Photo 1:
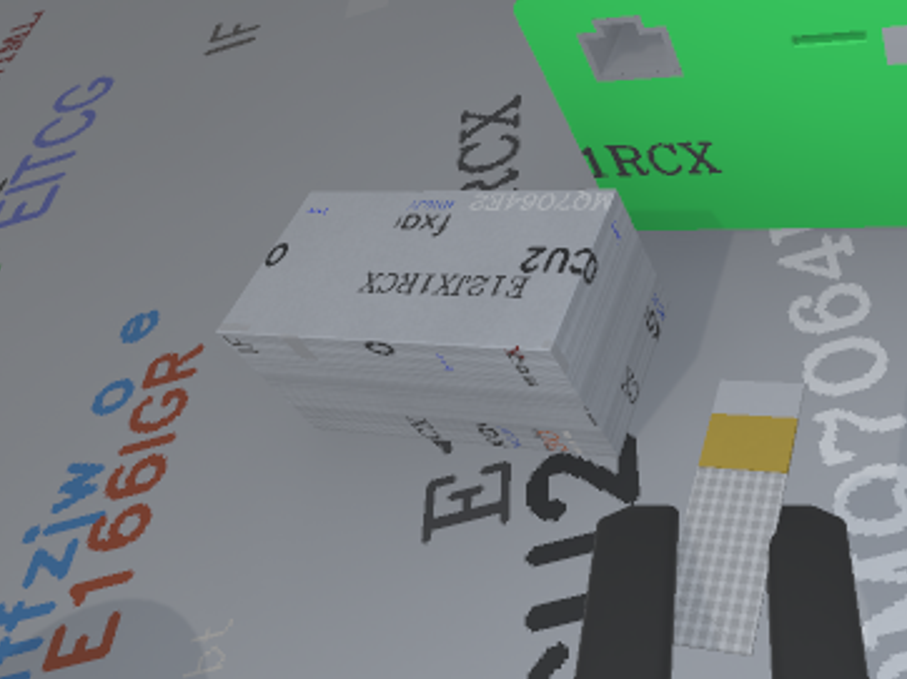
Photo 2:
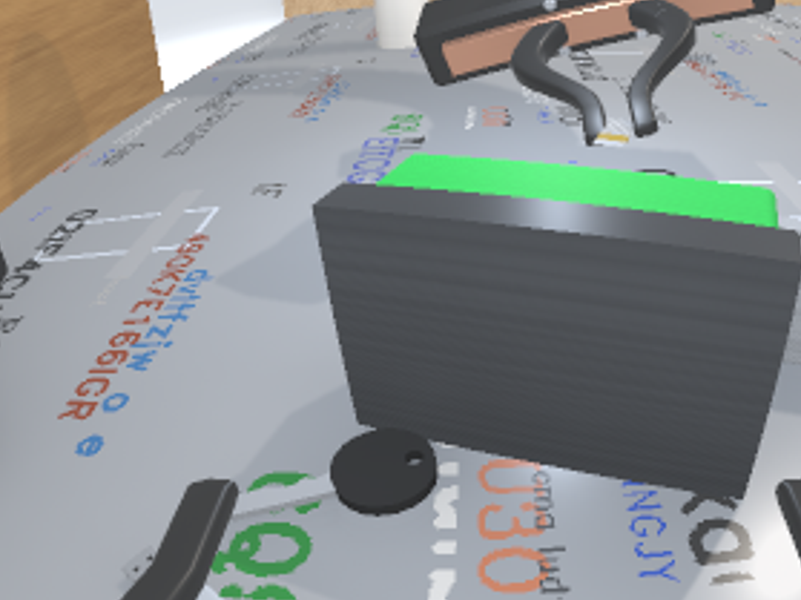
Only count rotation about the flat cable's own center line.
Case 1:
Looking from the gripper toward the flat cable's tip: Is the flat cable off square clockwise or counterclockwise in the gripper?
counterclockwise

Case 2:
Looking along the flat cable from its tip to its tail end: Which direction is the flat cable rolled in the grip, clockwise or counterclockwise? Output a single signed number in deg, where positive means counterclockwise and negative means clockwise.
-16

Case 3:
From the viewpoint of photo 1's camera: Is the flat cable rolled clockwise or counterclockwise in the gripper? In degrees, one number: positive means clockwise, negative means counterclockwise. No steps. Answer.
-16

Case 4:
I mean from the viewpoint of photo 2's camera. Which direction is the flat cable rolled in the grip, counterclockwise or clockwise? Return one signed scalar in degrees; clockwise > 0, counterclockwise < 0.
16
